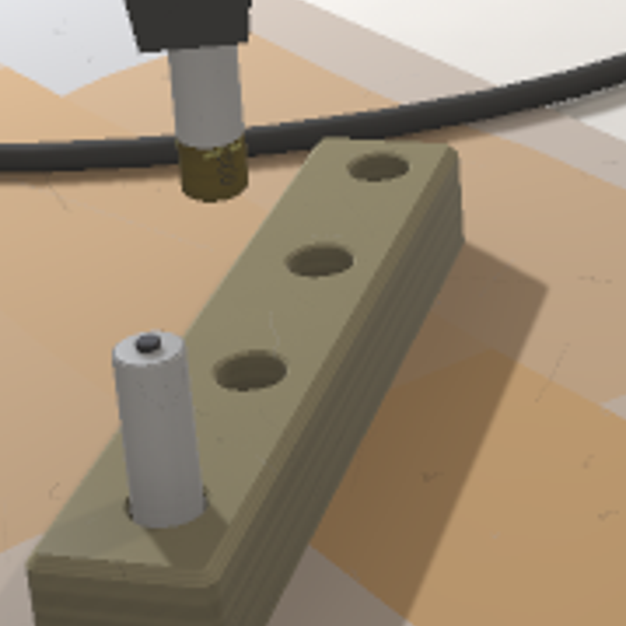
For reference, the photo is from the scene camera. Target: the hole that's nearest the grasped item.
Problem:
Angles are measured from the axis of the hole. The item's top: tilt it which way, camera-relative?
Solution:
Away from the camera.
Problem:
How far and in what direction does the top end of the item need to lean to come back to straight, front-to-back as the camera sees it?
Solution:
5° away from the camera
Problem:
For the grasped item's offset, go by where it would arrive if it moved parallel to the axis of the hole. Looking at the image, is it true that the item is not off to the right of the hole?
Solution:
Yes
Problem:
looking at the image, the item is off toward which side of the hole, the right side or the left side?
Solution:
the left side
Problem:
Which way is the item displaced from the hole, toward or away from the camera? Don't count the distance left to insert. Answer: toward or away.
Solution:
away
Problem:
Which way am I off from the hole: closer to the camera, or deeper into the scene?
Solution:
Deeper into the scene.
